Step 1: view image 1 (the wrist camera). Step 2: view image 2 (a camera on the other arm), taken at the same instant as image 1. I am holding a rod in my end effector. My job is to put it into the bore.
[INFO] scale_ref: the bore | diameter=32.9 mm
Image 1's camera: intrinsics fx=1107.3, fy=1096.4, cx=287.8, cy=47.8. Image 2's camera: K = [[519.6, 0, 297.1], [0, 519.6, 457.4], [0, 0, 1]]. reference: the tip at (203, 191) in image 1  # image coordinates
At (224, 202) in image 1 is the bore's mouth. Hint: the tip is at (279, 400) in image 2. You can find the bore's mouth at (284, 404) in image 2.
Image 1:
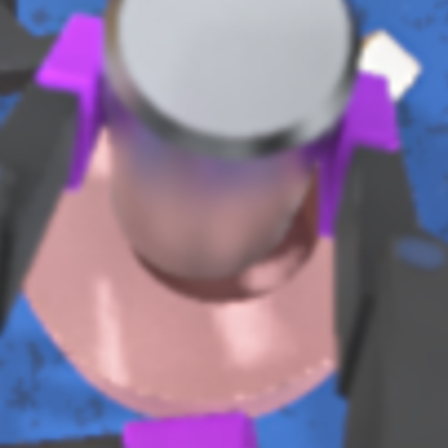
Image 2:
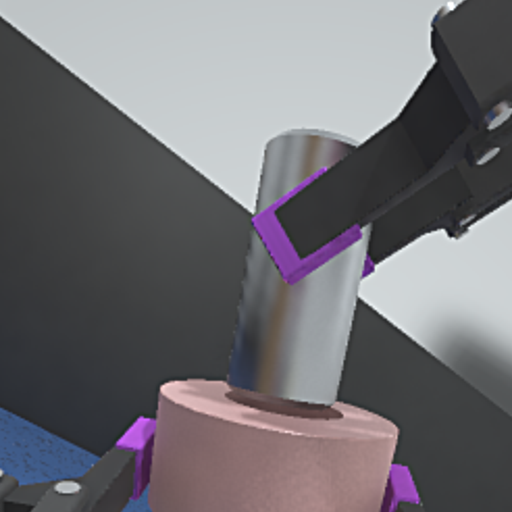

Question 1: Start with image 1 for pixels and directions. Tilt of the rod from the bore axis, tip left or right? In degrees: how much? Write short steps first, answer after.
Tip at (203, 191)
50 mm back along its center line: (227, 69)
If it were straight, that would be at (199, 65)
The difference has a component of 28.6 px right
At about 8.43 px/mm, that's 28.6 / 8.43 = 3.4 mm
Its tail end leans asin(3.4 / 50) = 4° that way, so its tip points left
Final answer: left, 4°
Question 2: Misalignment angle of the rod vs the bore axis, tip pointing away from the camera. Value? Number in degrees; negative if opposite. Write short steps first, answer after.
If it were straight, the rod would be seen about 17° from end-on
It's seen about 17° from end-on
Its tail end leans 17 - 17 = 0°
Final answer: 0
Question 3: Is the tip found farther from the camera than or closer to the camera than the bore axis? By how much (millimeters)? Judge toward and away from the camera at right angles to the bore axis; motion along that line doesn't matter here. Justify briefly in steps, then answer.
Image 1: tip at (203, 191), bore at (224, 202)
Image 2: tip at (279, 400), bore at (284, 404)
Let g be the gap along the axis, d the offset away from image 1's camera, and s the offset to the right in image 1
s ≈ -3.3 mm
In image 1 it looks 1.7 mm out along the axis: 0.29 g + 0.96 d + 0.03 s = 1.7
In image 2 it looks 0.8 mm out along the axis: 0.99 g + 0.01 d + 0.16 s = 0.8
Solving: g = 1.3 mm, d = 1.5 mm
Final answer: farther, 1.5 mm
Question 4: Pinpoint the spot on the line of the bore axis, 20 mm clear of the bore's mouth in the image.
(225, 162)
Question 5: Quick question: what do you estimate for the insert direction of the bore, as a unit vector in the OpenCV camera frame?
[-0.06, 0.42, 0.91]
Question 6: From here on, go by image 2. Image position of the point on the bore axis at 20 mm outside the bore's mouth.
(297, 330)
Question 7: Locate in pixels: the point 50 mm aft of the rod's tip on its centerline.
(316, 202)
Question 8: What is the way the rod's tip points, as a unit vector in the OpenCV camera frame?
[-0.19, 0.96, 0.19]
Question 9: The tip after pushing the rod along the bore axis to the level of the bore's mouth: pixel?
(278, 405)
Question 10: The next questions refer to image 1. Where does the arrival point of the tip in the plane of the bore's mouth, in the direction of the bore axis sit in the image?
(203, 194)
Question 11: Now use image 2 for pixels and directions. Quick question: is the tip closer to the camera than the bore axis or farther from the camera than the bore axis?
closer
